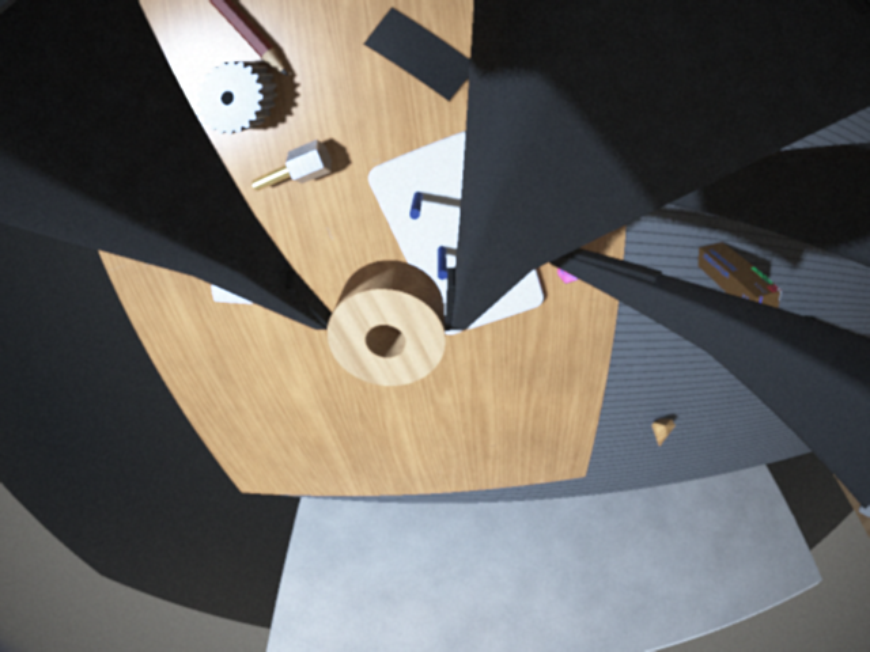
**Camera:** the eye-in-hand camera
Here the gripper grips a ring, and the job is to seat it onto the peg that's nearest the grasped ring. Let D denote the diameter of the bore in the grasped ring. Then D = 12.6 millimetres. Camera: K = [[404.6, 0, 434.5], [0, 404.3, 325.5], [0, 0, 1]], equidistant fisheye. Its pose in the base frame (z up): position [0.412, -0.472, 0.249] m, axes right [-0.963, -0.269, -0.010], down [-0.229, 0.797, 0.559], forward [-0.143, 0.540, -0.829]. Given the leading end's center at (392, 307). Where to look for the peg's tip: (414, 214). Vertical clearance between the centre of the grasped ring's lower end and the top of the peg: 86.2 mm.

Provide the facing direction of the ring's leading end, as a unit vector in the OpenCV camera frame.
[0.01, -0.56, 0.83]
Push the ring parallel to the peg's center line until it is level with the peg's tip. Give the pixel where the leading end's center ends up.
(408, 223)
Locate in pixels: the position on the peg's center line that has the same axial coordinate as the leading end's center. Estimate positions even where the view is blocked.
(400, 294)
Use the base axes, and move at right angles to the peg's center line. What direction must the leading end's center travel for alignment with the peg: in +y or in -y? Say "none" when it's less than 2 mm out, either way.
-y
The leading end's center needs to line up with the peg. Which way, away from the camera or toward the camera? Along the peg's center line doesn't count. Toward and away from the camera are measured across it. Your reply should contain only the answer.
Toward
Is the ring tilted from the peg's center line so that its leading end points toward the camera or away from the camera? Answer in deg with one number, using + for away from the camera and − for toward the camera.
0
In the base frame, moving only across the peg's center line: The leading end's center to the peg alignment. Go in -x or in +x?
-x
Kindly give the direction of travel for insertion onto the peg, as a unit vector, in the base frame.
[0.00, 0.00, -1.00]
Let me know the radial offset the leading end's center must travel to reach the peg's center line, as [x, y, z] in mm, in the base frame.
[-1.8, -5.5, 0.0]
